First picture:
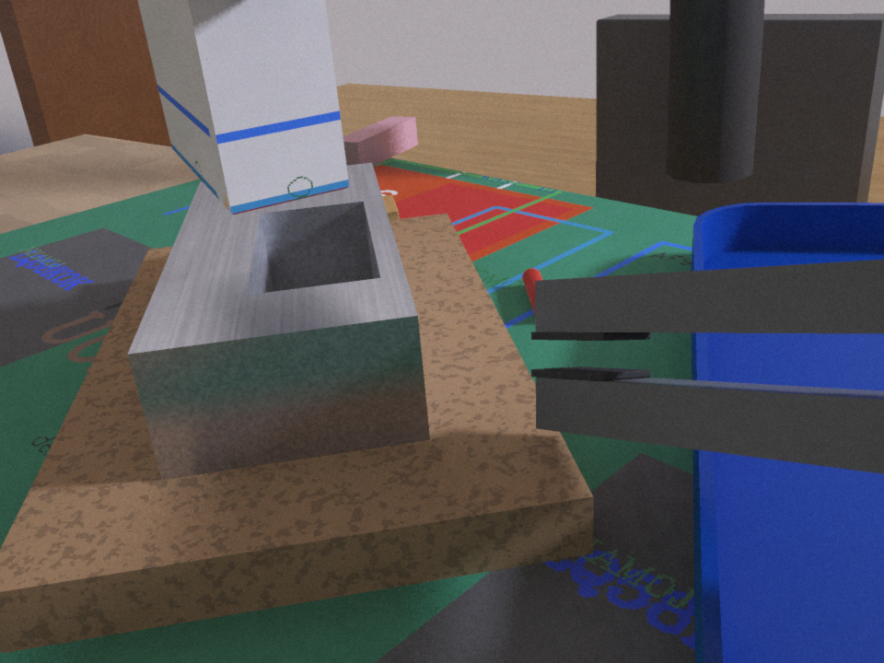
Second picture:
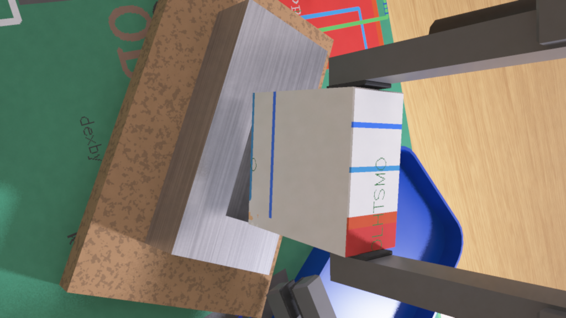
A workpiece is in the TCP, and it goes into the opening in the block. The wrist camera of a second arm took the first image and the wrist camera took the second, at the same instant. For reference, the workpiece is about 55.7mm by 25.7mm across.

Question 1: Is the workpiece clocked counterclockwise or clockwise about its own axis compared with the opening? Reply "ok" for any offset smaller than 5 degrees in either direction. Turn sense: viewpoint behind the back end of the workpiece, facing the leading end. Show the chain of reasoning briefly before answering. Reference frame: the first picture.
Across its leading end, its midline runs from (201, 179) to (303, 157)
Matched to the opening, that would run from (199, 173) to (306, 161)
So it's rolled about 19° counterclockwise
Final answer: Counterclockwise
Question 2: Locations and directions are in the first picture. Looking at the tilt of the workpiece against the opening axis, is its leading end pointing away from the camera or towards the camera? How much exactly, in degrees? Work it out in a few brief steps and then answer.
If it were straight, the workpiece would be seen about 76° from end-on
It's seen about 73° from end-on
Its back end leans 76 - 73 = 3° towards the camera, so its leading end points away from the camera
Final answer: Away, 3 degrees
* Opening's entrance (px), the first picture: (313, 241)
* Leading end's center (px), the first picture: (253, 167)
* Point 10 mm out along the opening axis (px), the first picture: (307, 202)
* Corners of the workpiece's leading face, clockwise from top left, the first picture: (174, 150), (268, 131), (346, 188), (233, 214)
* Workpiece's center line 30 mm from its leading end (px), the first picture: (228, 34)
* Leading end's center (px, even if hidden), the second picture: (274, 158)
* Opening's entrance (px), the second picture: (266, 164)
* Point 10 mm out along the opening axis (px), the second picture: (278, 165)
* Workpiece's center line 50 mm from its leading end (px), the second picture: (358, 169)
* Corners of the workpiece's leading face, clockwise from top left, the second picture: (253, 94), (298, 98), (293, 217), (248, 222)
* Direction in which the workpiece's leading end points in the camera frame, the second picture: [-0.61, -0.08, 0.79]
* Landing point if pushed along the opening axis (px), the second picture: (248, 157)
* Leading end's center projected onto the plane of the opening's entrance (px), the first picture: (267, 247)
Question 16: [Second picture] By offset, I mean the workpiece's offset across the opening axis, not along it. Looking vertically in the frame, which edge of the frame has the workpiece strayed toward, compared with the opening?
The top edge
